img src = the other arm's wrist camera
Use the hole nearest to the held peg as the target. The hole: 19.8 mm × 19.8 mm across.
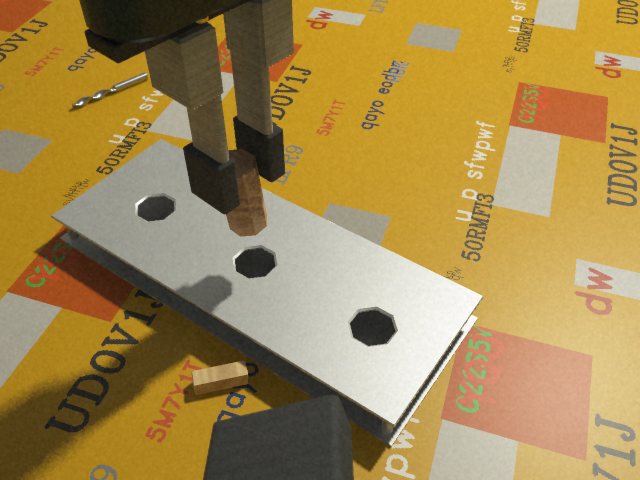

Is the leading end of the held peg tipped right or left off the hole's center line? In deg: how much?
right, 4°
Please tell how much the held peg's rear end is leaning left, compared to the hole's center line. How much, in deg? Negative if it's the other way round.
4
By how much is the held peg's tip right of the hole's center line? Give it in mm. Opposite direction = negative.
-0.9
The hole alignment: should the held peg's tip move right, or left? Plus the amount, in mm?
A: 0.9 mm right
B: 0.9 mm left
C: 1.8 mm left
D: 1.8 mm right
A
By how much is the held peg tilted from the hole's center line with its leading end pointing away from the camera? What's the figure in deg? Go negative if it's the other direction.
4
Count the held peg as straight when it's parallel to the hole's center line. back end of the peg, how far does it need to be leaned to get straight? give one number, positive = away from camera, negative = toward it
+4°
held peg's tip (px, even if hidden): (248, 222)
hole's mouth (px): (254, 261)
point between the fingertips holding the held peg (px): (239, 182)
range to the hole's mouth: 33.2 cm
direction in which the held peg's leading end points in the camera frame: [0.07, 0.63, 0.78]
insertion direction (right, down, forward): [0.00, 0.70, 0.72]
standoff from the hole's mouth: 28.9 mm
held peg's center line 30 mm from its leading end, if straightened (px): (243, 173)
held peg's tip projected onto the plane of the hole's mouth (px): (253, 264)
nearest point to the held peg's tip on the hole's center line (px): (250, 220)
